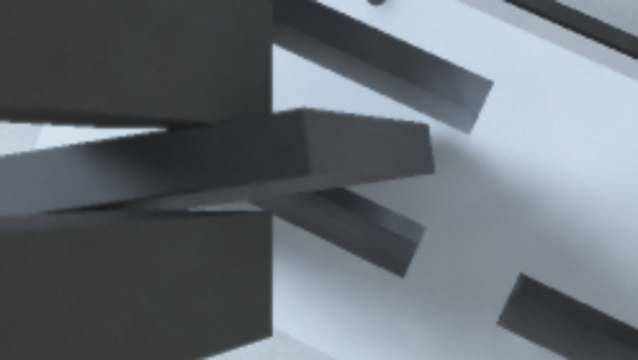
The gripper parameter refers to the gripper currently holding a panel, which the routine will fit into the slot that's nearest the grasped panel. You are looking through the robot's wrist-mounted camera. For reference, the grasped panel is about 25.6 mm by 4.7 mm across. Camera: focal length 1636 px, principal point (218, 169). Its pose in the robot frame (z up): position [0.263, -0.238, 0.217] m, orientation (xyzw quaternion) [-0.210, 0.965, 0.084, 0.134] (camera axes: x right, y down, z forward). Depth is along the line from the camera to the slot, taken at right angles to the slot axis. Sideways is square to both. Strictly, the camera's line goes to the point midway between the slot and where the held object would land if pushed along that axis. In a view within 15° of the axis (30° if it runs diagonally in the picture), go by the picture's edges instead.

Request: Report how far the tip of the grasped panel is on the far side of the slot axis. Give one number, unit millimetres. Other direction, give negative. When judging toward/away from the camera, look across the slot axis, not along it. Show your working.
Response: Tip at (299, 168), slot at (290, 192)
Gap along the axis ≈ 1.1 mm
Pushed straight in, it lands at (302, 167)
Its miss has a component of 21.4 px to the near side
Scale that way ≈ 10.15 px/mm
Offset = 21.4 / 10.15 = 2.1 mm
Answer: -2.1

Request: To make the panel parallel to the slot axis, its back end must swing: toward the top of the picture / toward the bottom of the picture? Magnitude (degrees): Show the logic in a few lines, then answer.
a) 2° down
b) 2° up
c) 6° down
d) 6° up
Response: Tip at (299, 168)
30 mm back along its center line: (191, 168)
If it were straight, that would be at (202, 209)
The difference has a component of 42.2 px toward the top of the picture
At about 13.04 px/mm, that's 42.2 / 13.04 = 3.2 mm
Its back end leans asin(3.2 / 30) = 6° that way, so its tip points toward the bottom of the picture
Answer: c

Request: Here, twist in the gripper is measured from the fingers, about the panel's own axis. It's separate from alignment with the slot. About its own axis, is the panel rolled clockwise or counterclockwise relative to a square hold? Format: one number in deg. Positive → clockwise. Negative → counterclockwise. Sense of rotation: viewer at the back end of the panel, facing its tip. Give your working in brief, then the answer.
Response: Across its tip, its midline runs from (296, 143) to (302, 192)
Square in the fingers, that would run from (299, 143) to (299, 192)
So it's rolled about 8° counterclockwise
Answer: -8

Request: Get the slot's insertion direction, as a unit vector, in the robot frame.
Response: [0.00, 0.00, -1.00]

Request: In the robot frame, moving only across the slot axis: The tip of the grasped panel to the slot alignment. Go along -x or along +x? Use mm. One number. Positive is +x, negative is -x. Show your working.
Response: Move toward the bottom of the picture ≈ 1.7 mm, along [-0.75, 0.66, 0.00]
Move to the far side ≈ 2.1 mm, along [0.66, 0.75, 0.00]
x: 1.7 × -0.75 + 2.1 × 0.66 = 0.1 mm
Answer: 0.1

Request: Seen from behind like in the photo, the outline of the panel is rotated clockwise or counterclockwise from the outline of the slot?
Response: counterclockwise

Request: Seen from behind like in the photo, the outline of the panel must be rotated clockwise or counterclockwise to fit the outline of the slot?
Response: clockwise

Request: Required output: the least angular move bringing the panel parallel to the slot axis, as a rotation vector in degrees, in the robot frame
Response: [-5, -4, 0]

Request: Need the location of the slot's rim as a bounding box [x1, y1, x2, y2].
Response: [159, 108, 427, 278]

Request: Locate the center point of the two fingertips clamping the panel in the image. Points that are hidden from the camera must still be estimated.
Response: (196, 169)

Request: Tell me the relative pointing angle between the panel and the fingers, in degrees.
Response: 0°

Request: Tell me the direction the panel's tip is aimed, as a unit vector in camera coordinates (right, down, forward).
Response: [0.32, 0.00, 0.95]
